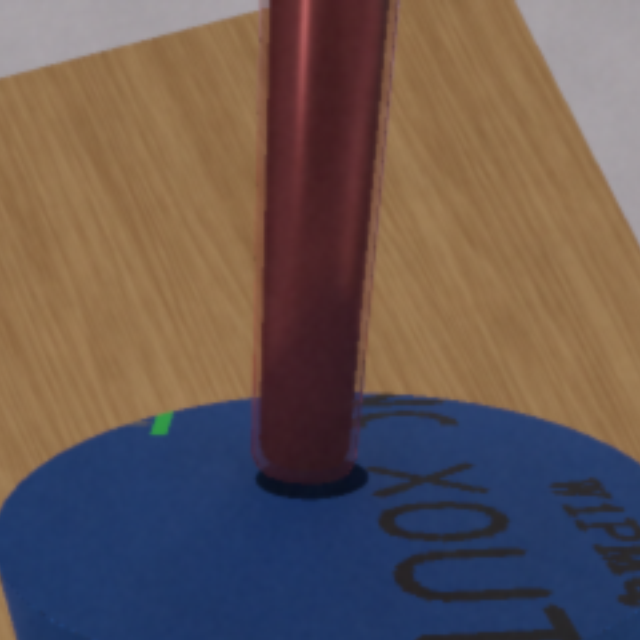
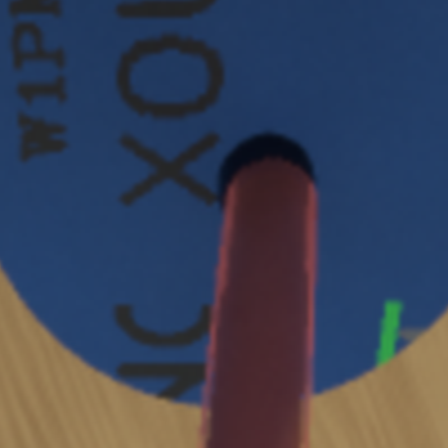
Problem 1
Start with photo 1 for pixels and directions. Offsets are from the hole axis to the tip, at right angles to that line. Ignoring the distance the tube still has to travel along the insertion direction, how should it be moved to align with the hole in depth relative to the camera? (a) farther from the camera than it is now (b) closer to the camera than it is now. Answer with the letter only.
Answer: b

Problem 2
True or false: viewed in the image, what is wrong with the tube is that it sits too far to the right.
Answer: False

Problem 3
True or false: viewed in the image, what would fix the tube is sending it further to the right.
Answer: True

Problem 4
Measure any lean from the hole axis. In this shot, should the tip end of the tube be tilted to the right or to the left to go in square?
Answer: It should be tilted to the right.

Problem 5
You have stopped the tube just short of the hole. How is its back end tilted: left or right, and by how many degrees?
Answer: Right, 4.7°
